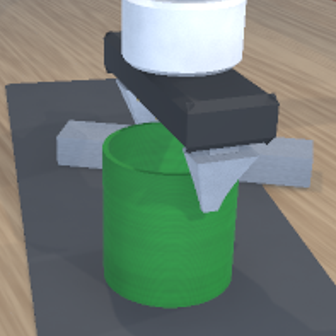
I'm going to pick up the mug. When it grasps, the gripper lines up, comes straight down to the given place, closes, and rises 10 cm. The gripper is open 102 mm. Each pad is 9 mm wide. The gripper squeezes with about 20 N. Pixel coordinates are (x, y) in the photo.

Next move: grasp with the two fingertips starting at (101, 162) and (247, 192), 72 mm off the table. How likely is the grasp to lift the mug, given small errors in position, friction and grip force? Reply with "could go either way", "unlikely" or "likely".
likely
